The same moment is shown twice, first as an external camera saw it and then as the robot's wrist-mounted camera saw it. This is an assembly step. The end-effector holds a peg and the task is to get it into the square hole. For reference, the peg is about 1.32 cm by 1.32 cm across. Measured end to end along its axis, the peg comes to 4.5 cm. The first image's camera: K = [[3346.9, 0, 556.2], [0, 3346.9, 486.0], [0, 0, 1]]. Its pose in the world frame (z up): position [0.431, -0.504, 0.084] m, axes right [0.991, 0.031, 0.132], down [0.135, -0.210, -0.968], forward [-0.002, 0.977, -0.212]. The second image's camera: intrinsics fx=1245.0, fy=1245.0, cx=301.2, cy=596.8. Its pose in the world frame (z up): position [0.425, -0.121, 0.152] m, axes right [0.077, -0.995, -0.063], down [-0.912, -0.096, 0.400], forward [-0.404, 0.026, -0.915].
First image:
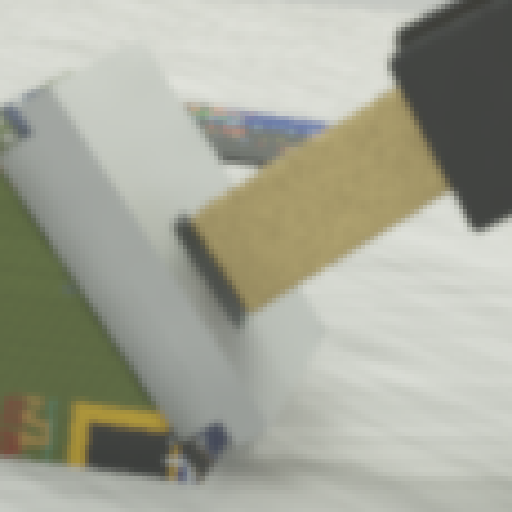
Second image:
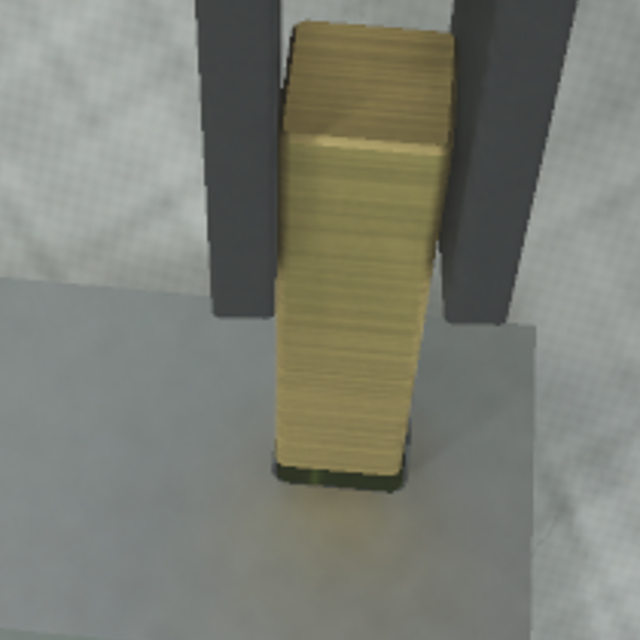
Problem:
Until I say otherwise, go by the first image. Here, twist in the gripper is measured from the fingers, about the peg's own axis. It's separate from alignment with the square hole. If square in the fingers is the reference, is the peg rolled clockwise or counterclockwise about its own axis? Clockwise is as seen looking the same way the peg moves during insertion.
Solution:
clockwise
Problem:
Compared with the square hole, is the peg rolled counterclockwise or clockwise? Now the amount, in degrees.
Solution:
0 degrees
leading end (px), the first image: [225, 260]
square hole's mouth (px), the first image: [211, 270]
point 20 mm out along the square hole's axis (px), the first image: [357, 180]
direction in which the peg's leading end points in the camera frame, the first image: [-0.85, 0.51, 0.14]
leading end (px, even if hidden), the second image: [342, 421]
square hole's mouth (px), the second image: [343, 431]
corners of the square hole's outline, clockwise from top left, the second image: [287, 374], [410, 385], [403, 490], [274, 478]
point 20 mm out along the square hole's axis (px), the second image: [354, 310]
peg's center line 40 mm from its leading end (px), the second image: [366, 129]
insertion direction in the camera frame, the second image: [-0.02, 0.45, 0.89]
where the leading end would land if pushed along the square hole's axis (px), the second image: [341, 431]
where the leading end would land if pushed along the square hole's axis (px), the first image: [211, 269]
